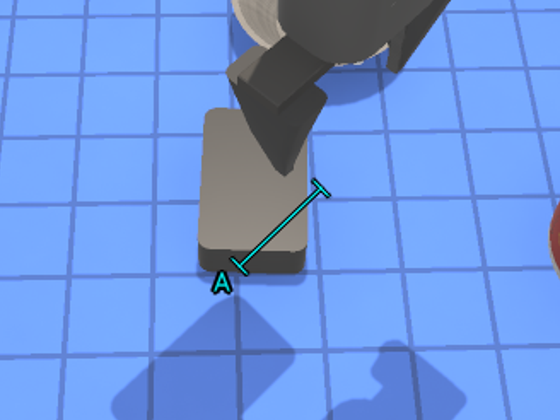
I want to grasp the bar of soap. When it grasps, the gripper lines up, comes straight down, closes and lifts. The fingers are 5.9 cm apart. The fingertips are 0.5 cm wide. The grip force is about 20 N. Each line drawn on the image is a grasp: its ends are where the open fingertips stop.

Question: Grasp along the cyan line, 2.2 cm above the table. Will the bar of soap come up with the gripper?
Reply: No.
